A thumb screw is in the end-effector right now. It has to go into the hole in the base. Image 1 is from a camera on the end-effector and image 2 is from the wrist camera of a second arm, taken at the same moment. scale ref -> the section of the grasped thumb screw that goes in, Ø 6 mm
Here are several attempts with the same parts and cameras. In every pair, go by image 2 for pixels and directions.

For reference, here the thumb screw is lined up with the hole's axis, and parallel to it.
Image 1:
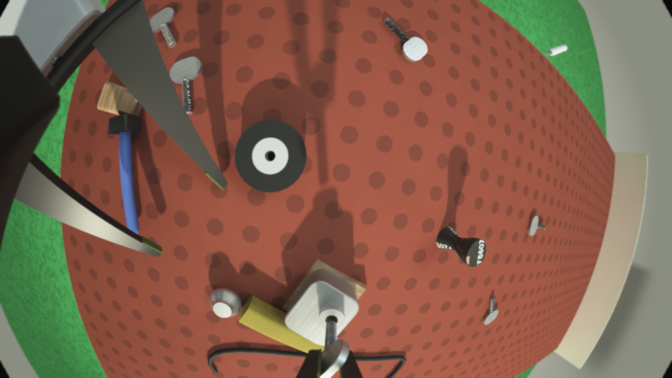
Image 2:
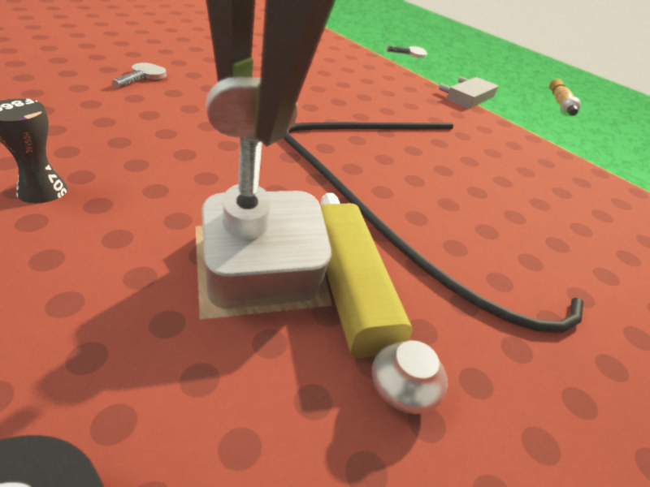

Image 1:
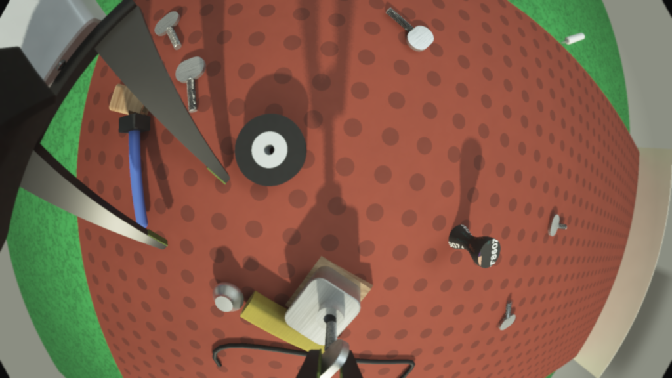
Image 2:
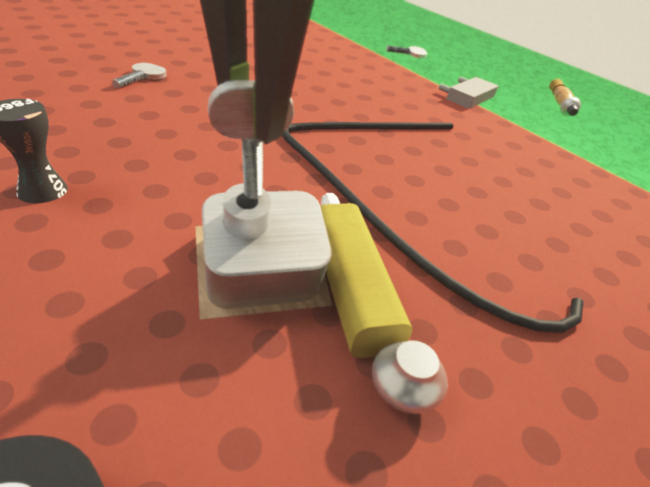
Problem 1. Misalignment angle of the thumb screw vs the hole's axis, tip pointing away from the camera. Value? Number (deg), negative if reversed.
-4.4

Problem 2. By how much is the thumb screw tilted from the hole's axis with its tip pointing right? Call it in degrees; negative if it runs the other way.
4.0
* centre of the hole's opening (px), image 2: [247, 200]

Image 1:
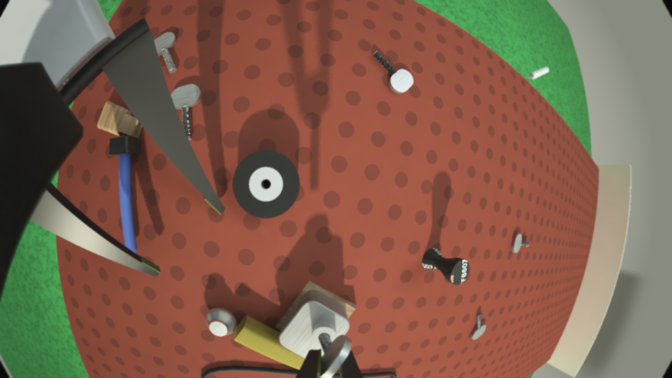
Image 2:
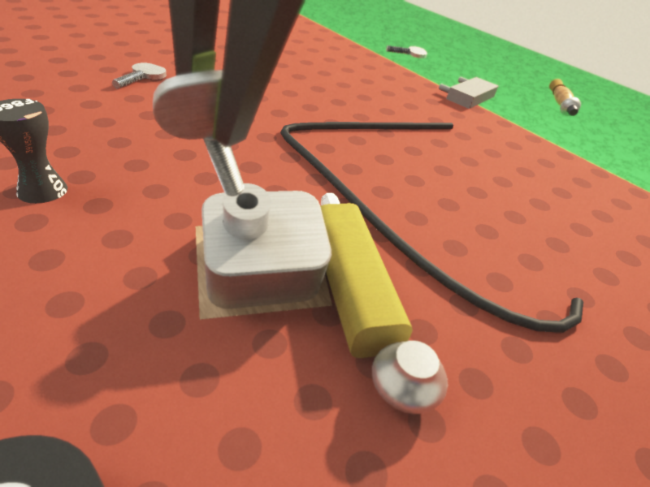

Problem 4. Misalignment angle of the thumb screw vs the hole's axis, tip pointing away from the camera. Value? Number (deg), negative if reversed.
2.8

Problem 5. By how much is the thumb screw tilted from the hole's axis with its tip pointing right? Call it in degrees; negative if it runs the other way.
14.0
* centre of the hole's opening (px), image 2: [247, 200]
